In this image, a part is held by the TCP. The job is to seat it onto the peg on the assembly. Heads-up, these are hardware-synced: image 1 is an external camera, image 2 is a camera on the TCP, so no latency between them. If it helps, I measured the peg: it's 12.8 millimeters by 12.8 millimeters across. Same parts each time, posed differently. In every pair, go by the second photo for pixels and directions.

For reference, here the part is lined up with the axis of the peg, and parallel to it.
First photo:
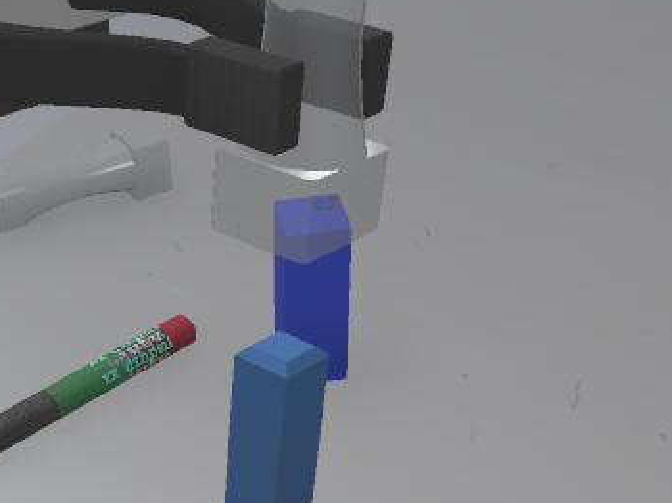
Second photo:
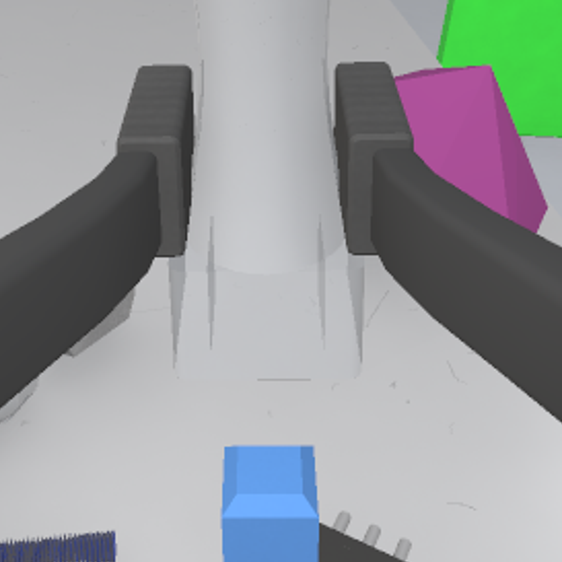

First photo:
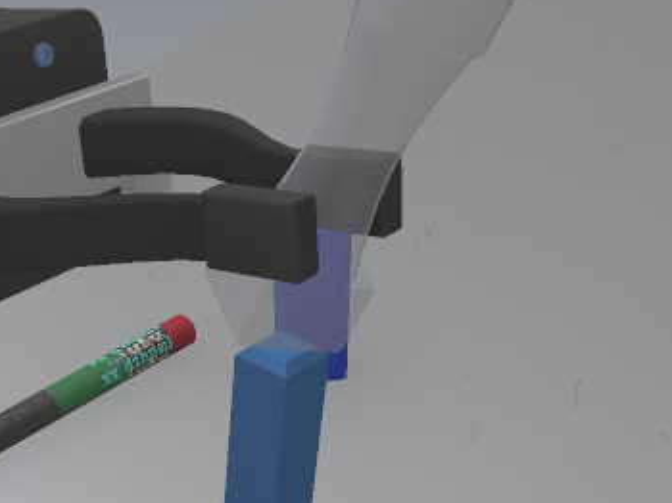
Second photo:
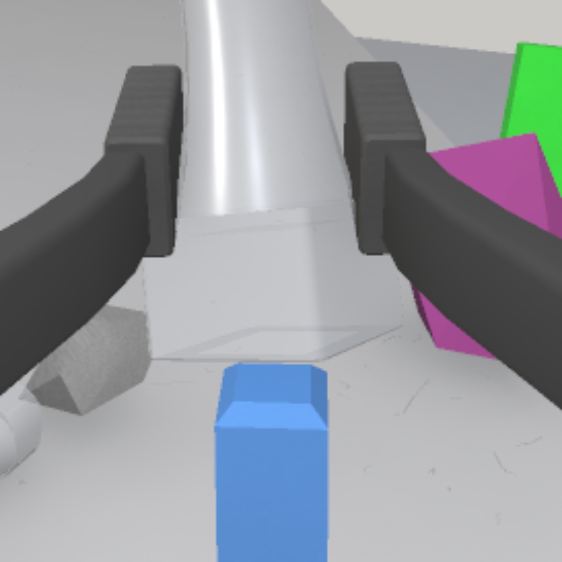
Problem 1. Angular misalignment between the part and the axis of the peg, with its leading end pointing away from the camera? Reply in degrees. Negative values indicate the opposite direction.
-18.6
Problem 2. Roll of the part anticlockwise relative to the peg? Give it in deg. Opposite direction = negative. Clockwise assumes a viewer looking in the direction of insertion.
-27.7
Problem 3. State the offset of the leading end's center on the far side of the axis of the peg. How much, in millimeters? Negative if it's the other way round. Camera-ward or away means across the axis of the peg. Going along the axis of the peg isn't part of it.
-2.8
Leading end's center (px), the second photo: (280, 342)
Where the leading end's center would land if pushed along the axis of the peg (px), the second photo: (280, 394)
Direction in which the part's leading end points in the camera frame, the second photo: [0.10, 0.99, -0.11]
